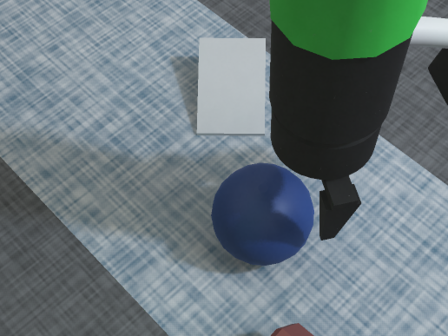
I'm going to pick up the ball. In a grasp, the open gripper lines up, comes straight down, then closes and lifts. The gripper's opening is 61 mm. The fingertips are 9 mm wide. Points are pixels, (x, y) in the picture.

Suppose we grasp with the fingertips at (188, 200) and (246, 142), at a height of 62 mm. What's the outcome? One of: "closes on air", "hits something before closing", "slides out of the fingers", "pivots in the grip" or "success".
closes on air
